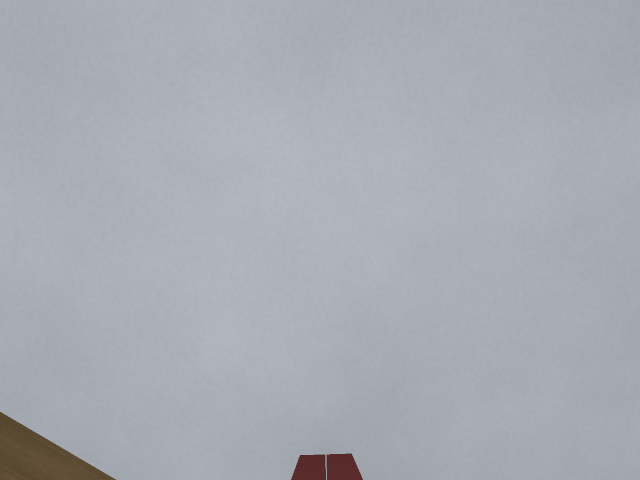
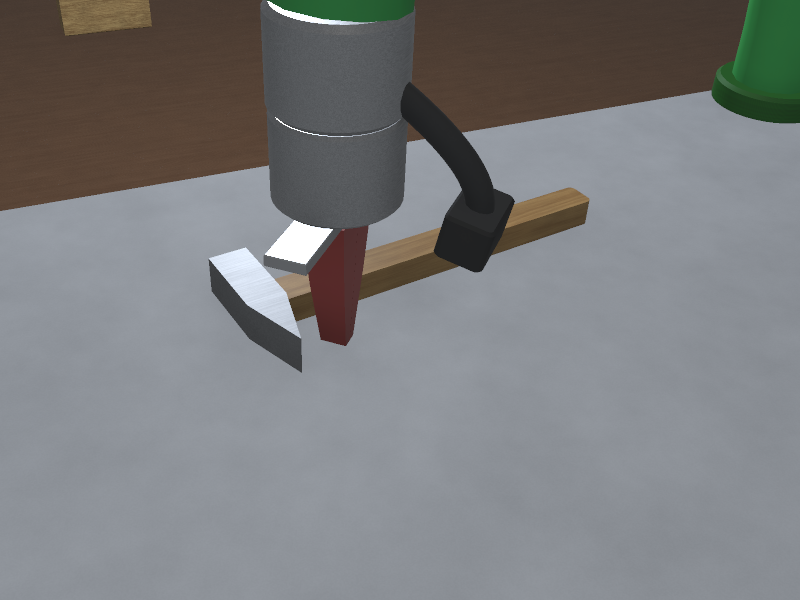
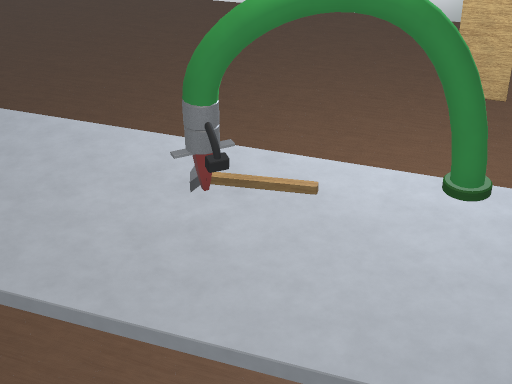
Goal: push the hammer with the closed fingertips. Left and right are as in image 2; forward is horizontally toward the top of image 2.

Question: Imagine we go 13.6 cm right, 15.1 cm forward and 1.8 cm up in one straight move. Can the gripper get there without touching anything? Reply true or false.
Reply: false
